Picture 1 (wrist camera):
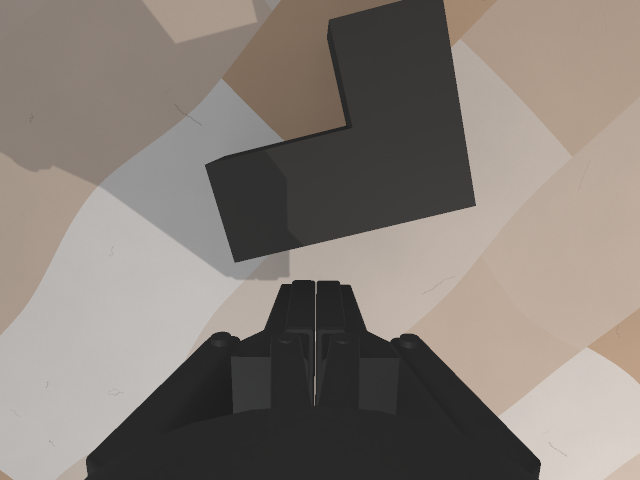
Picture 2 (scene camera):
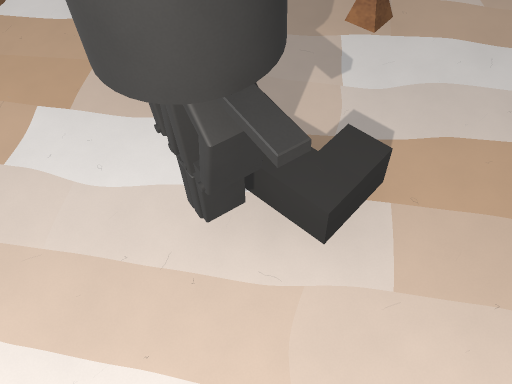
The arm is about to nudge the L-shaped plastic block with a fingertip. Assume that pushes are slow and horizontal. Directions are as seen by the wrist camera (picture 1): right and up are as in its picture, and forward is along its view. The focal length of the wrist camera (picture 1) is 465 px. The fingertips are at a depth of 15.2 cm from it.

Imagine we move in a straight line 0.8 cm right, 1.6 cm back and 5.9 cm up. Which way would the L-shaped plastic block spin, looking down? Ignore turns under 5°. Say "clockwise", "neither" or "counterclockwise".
clockwise

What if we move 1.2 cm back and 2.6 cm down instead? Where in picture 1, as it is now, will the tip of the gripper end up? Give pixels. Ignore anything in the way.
(315, 411)
